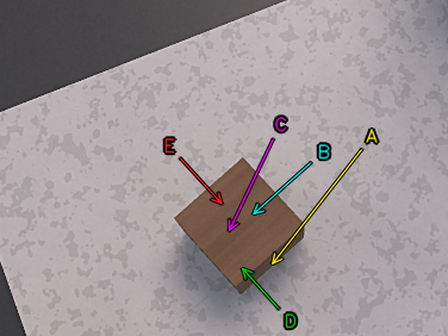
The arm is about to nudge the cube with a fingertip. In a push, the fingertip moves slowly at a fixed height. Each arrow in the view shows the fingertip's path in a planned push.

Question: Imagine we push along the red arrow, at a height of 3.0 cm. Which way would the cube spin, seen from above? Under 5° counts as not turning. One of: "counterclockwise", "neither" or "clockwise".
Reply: neither
